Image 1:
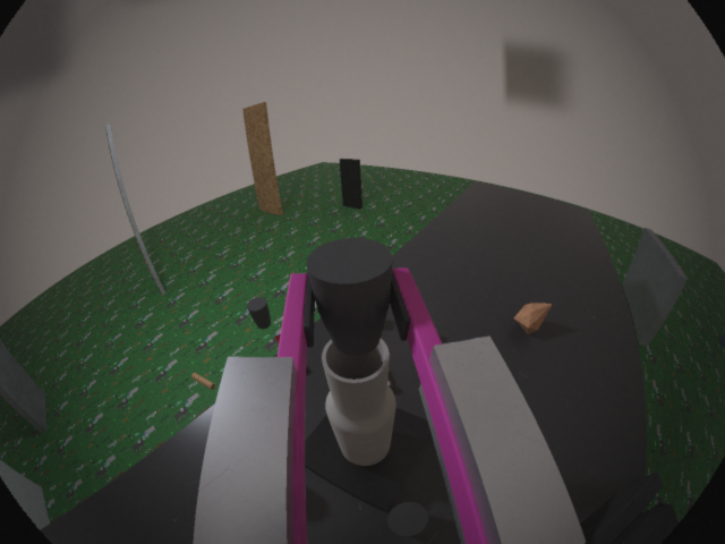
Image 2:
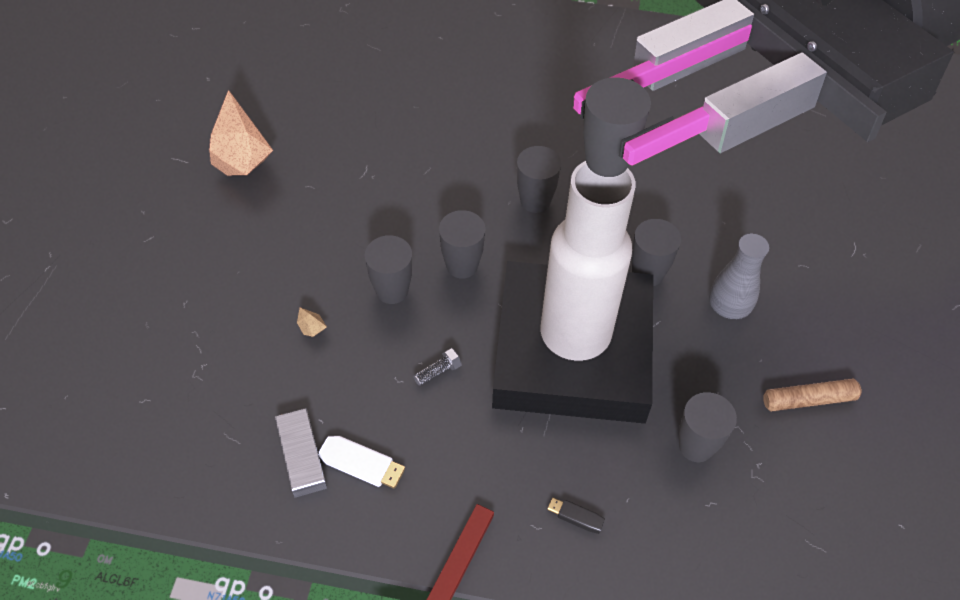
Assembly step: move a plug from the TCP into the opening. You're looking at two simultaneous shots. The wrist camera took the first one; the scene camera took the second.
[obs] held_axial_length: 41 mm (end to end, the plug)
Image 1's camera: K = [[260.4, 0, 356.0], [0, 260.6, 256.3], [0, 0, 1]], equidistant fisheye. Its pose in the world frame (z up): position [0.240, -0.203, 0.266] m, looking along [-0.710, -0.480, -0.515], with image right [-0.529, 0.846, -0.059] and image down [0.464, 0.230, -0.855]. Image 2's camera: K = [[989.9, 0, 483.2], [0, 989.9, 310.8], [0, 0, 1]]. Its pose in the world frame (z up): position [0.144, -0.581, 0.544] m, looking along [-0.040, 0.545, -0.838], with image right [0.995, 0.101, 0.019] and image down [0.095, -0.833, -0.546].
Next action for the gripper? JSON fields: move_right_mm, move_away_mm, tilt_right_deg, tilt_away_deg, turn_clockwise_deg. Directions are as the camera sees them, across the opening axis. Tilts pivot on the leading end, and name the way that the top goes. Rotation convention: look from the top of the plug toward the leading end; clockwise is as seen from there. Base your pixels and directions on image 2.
{"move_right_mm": 0.0, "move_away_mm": -1.7, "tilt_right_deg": 0, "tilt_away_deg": 0, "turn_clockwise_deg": 0}
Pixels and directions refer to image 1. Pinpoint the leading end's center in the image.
(356, 337)
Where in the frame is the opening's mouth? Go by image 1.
(355, 354)
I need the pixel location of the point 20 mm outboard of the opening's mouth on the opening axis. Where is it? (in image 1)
(352, 326)
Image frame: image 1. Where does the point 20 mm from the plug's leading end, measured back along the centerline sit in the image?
(353, 303)
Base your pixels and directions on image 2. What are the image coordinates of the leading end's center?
(607, 160)
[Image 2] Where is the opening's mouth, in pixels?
(603, 182)
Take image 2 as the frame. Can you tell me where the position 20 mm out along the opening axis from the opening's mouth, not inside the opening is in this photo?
(608, 155)
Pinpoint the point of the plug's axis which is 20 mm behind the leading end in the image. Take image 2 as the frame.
(612, 132)
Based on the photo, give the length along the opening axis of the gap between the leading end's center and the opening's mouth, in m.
0.0142
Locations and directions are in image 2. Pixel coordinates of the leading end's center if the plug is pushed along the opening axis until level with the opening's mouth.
(603, 179)
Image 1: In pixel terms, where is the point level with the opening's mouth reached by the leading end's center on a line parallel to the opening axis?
(358, 356)
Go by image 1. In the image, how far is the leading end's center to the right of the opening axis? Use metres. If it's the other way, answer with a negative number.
+0.0012
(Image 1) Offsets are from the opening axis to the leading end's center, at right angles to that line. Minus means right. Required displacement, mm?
1.2 mm
